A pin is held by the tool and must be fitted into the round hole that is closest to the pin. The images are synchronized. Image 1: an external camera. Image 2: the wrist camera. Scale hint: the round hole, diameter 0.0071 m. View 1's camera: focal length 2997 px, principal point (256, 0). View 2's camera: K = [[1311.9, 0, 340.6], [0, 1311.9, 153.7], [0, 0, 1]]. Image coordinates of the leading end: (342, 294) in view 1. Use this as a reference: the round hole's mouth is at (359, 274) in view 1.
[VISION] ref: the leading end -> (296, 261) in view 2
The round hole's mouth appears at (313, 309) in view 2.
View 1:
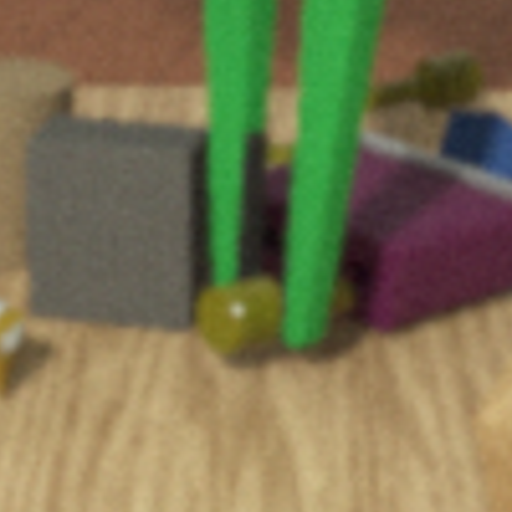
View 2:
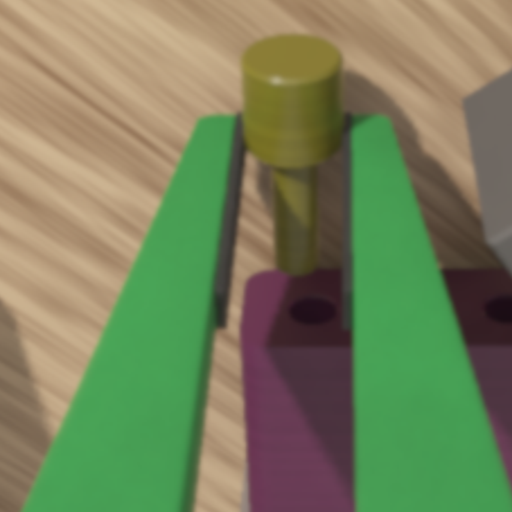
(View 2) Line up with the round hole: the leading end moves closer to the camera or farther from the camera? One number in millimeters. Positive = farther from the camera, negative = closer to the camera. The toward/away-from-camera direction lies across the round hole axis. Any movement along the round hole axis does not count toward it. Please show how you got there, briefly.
View 2: leading end at (296, 261), round hole at (313, 309)
View 1: leading end at (342, 294), round hole at (359, 274)
Let g be the gap along the axis, d the offset away from view 2's camera, and s the offset to the right in view 2
s ≈ -2.3 mm
In view 2 it looks 7.0 mm out along the axis: 0.82 g + 0.58 d = 7.0
In view 1 it looks 2.9 mm across the axis (down is positive): 0.91 d - 0.42 s = 2.9
Solving: g = 7.0 mm, d = 2.1 mm
Answer: -2.1

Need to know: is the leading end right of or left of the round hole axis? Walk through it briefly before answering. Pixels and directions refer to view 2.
Leading end at (296, 261), round hole at (313, 309)
Gap along the axis ≈ 7.1 mm
Pushed straight in, it lands at (297, 301)
Its miss has a component of 15.5 px left
Scale that way ≈ 6.78 px/mm
Offset = 15.5 / 6.78 = 2.3 mm
Answer: Left

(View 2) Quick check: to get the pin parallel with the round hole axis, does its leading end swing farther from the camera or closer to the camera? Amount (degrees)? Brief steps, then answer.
Leading end at (296, 261)
30 mm back along its center line: (292, 81)
If it were straight, that would be at (290, 74)
The difference has a component of 7.1 px closer to the camera
At about 3.17 px/mm, that's 7.1 / 3.17 = 2.2 mm
Its back end leans asin(2.2 / 30) = 4° that way, so its leading end points farther from the camera
Answer: 4° closer
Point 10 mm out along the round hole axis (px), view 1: (324, 285)
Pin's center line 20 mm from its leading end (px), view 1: (269, 310)
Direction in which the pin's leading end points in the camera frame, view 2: [0.00, 0.84, 0.54]
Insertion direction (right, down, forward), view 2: [0.01, 0.88, 0.48]
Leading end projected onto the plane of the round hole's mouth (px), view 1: (367, 287)

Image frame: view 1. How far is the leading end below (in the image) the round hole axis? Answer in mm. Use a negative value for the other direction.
2.9

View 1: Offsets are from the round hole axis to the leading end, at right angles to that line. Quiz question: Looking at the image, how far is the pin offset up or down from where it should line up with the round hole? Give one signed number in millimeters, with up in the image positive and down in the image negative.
-2.9 mm
